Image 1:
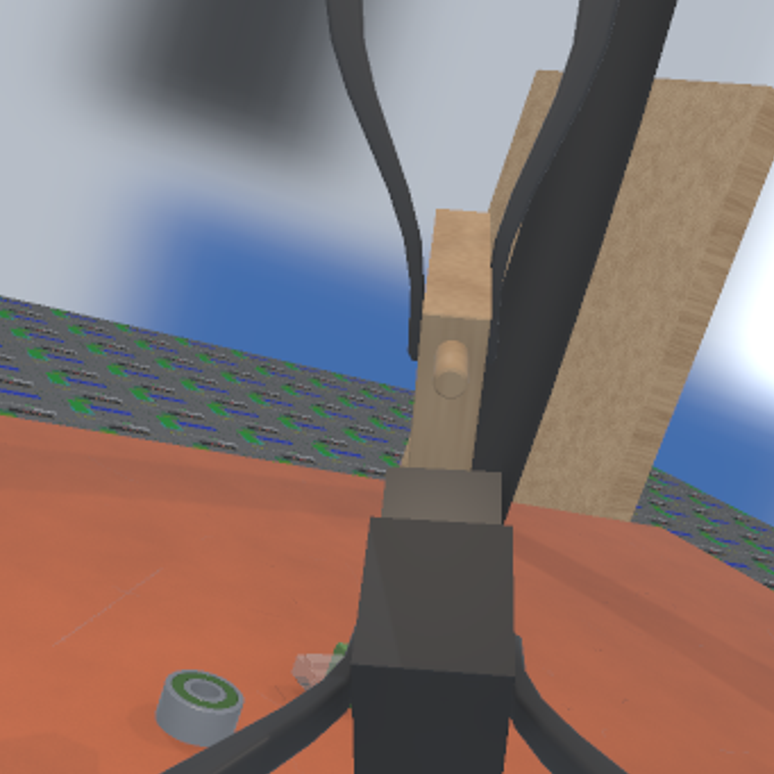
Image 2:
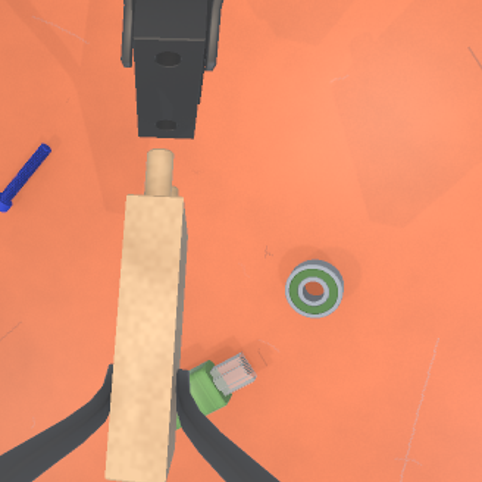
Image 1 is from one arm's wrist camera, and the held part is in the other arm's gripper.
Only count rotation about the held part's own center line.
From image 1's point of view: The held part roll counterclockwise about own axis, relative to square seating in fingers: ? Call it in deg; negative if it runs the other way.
-3
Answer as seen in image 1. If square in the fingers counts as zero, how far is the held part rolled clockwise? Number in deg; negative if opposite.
3
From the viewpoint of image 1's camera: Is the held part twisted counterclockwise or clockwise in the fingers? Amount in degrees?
clockwise, 3°
